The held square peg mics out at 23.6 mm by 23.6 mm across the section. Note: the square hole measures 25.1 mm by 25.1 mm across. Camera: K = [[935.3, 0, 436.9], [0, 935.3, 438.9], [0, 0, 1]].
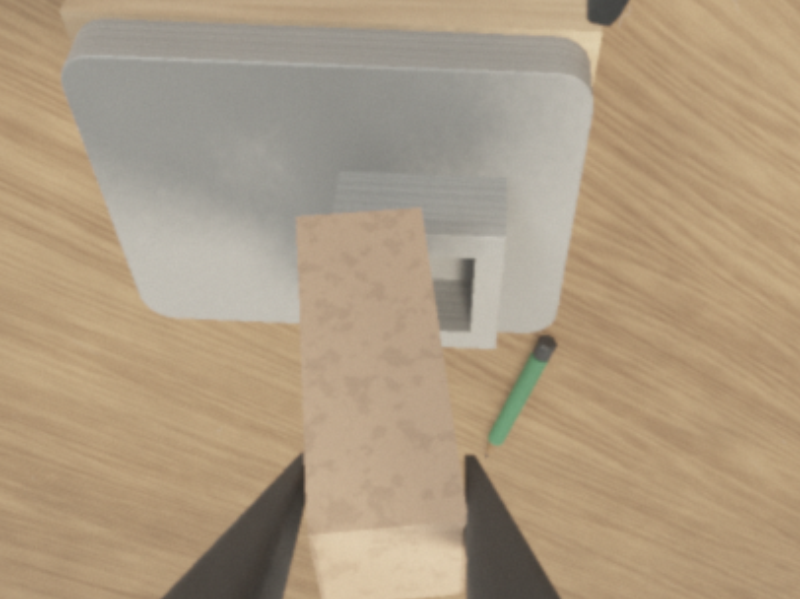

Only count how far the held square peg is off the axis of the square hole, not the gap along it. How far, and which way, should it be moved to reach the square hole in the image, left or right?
12.7 mm right
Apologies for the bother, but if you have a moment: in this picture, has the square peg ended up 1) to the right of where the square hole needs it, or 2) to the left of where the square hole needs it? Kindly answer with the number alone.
2
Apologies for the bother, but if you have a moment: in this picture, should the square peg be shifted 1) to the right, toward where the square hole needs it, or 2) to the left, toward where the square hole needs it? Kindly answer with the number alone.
1
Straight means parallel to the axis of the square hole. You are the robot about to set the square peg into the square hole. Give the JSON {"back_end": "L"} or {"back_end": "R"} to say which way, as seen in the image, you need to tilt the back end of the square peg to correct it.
{"back_end": "L"}
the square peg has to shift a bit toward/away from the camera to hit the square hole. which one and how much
away, 24.4 mm
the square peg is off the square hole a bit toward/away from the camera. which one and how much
toward, 24.4 mm
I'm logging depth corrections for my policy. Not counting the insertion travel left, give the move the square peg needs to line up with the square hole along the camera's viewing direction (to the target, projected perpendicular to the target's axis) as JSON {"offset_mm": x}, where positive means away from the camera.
{"offset_mm": 24.4}
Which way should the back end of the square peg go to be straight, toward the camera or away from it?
Away from the camera, by 3°.
